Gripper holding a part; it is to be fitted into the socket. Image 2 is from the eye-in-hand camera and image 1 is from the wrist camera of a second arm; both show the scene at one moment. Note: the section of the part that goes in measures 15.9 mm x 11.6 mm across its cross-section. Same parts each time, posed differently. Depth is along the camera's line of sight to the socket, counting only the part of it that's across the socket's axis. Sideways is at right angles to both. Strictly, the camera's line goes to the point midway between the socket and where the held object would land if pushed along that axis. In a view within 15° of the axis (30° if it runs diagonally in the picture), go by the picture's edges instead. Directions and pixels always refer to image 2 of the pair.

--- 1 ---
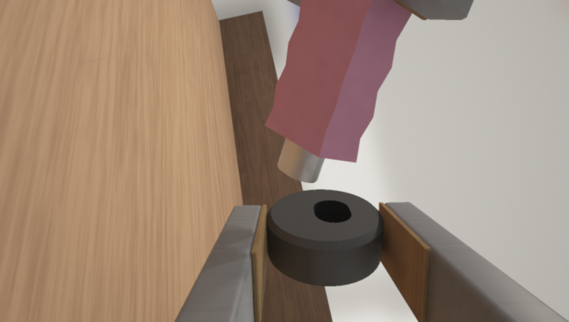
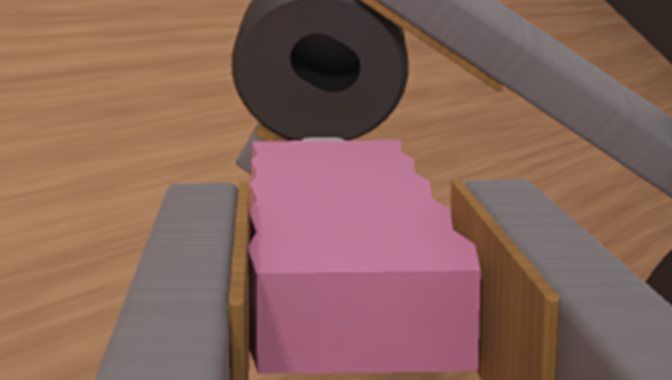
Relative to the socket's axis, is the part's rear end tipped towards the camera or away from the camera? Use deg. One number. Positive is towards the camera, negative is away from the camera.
18
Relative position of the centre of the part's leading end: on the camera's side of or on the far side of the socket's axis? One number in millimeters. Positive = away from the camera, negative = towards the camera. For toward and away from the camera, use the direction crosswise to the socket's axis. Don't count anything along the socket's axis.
16.0
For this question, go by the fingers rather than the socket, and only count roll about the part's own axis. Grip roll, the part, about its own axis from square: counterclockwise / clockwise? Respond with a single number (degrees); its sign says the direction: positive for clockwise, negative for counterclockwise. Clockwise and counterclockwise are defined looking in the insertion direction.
0
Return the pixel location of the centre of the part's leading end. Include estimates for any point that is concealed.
(322, 161)
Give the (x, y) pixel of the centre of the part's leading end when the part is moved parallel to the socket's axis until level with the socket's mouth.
(324, 119)
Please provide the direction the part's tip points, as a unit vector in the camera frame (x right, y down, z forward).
[-0.01, -0.12, 0.99]
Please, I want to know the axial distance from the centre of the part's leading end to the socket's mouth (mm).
18.8

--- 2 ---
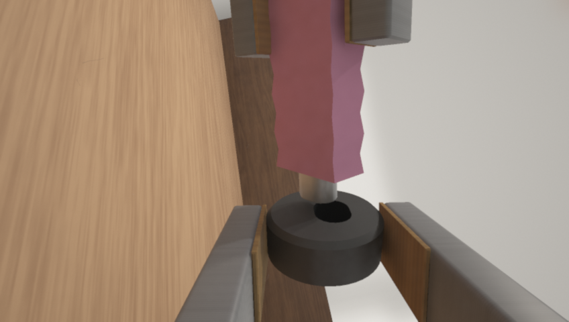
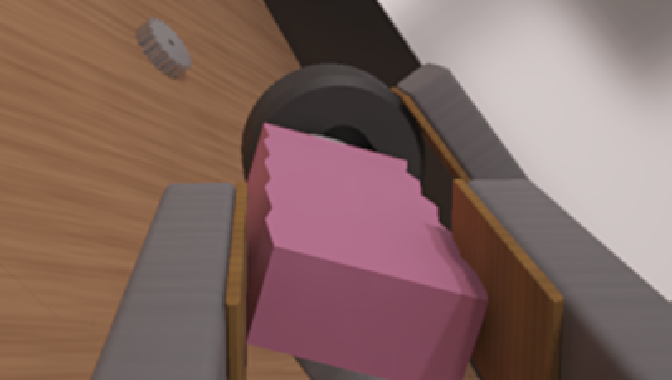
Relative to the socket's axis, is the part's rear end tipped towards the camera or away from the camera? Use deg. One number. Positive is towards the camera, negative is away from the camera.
4
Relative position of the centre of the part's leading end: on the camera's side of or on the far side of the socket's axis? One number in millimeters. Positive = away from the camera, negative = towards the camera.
-4.2
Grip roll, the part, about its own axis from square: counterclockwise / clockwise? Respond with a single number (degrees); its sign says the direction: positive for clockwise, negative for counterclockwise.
16
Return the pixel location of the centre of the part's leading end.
(321, 161)
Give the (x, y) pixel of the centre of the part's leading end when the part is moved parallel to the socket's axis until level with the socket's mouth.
(319, 156)
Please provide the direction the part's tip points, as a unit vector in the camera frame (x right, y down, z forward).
[-0.01, -0.12, 0.99]
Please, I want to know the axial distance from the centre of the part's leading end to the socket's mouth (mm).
3.7

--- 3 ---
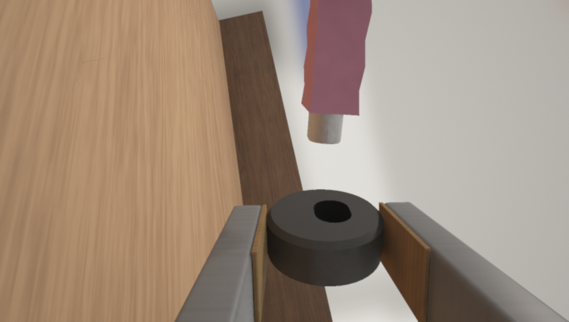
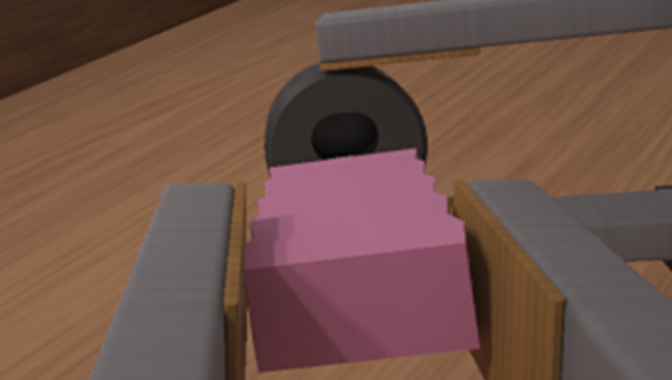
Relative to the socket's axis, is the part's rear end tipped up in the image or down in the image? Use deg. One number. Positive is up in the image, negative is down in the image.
4
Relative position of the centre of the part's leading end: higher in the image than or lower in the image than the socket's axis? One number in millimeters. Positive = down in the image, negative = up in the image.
3.8
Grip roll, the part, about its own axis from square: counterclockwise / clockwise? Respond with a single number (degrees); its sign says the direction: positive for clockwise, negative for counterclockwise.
-8
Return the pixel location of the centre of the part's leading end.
(345, 181)
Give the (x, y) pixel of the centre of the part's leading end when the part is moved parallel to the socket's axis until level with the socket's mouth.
(336, 152)
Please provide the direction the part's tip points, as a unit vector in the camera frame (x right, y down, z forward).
[0.07, -0.03, 1.00]
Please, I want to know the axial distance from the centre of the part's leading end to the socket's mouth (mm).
27.4

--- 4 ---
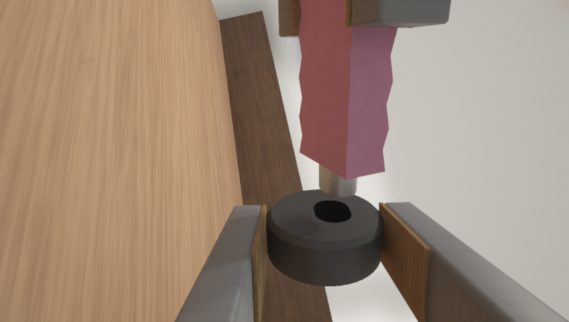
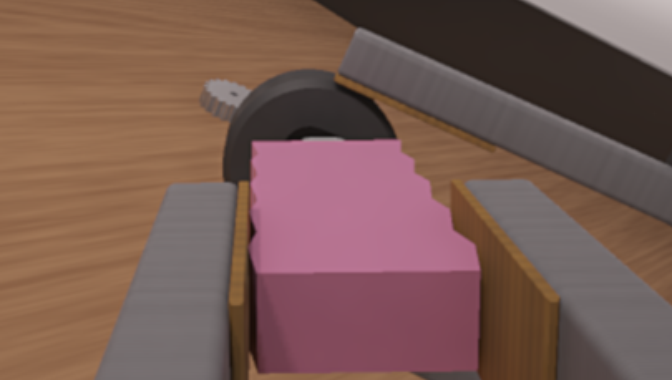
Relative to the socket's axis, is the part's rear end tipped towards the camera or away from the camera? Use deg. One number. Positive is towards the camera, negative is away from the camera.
0
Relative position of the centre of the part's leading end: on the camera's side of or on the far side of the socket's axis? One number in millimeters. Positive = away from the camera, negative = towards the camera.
-1.5
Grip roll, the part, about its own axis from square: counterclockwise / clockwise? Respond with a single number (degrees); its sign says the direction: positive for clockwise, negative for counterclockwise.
0
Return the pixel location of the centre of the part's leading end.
(322, 161)
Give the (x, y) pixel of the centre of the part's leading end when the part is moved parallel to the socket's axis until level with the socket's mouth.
(319, 150)
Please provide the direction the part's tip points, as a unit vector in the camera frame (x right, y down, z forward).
[-0.01, -0.12, 0.99]
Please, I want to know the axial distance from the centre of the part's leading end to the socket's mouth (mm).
8.8
